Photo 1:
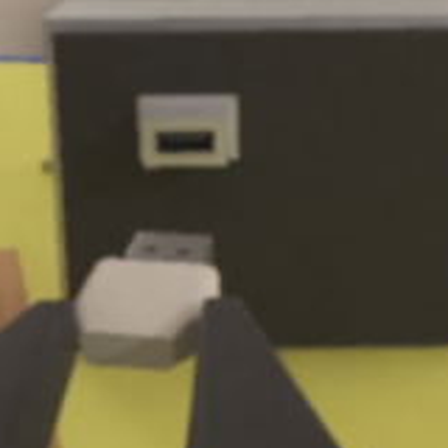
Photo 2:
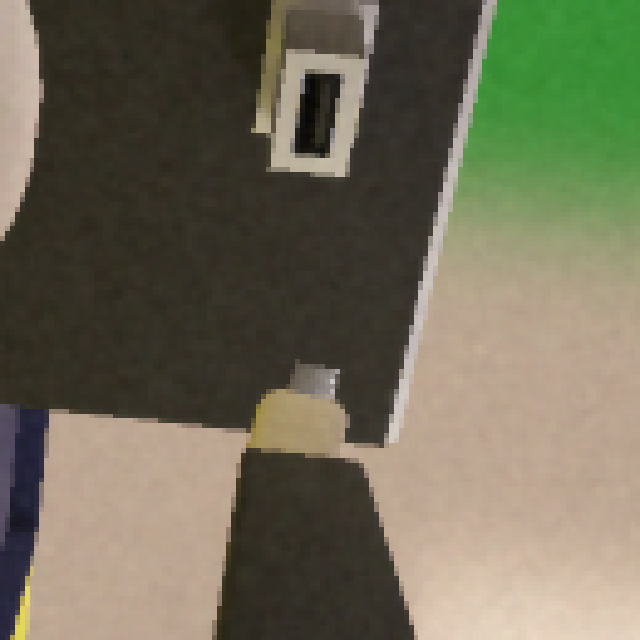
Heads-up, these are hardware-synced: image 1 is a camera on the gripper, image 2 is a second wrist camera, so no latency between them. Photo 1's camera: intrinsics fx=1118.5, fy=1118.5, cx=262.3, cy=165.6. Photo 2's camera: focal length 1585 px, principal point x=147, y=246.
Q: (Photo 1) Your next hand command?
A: Tilt the gripped connector's rear end 9.4° to the right and 9.1° toward the top of the picture, pivoting on its tip. Shift the gripped connector 2 mm to the left and 2 mm toward the top of the picture. Then push it straight in.

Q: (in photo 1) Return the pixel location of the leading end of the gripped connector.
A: x=175, y=245

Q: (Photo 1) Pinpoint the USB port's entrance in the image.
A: x=184, y=142

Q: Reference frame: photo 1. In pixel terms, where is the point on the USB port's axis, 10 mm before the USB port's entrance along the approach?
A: x=182, y=154

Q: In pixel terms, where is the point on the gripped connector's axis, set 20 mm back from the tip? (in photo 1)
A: x=145, y=312

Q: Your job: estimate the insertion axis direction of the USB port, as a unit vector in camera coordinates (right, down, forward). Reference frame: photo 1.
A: [-0.01, -0.27, 0.96]

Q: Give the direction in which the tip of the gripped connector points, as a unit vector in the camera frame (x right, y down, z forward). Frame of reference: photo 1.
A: [0.15, -0.41, 0.90]

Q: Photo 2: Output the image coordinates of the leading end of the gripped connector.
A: x=307, y=417

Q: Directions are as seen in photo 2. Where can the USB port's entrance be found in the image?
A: x=316, y=114

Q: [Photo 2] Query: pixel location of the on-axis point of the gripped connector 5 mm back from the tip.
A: x=301, y=441

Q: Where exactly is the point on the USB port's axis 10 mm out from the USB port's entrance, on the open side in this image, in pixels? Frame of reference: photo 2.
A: x=318, y=153

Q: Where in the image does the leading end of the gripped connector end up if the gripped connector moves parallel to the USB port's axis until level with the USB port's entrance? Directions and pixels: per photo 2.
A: x=300, y=125

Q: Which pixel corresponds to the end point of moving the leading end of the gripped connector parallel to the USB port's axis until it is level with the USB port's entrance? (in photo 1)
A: x=193, y=150
